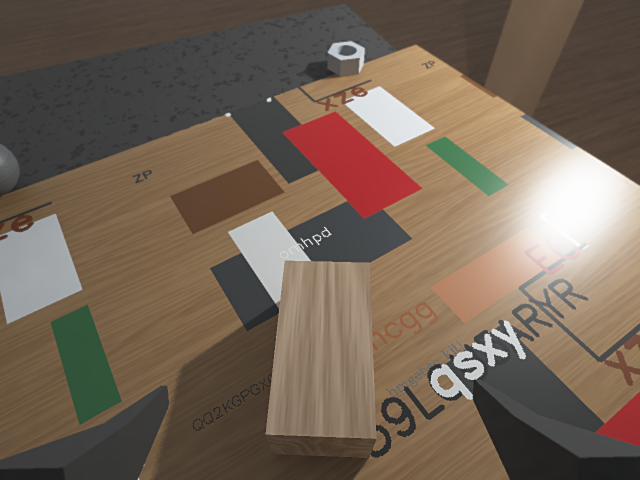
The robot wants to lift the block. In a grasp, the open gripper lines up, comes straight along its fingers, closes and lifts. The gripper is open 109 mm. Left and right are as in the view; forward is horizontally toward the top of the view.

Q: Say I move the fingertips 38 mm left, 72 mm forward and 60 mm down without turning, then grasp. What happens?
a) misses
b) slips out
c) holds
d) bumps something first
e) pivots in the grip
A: d

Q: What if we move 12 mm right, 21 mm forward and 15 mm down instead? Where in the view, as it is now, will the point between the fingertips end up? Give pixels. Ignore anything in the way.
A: (350, 354)

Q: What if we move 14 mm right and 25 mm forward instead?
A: (356, 327)

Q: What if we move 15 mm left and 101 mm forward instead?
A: (290, 190)

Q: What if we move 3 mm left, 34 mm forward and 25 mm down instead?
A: (314, 335)

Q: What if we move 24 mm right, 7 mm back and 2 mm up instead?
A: (391, 411)

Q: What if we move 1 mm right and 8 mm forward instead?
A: (324, 369)

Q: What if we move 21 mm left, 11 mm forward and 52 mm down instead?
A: (275, 407)

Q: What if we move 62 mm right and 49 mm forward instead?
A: (465, 276)
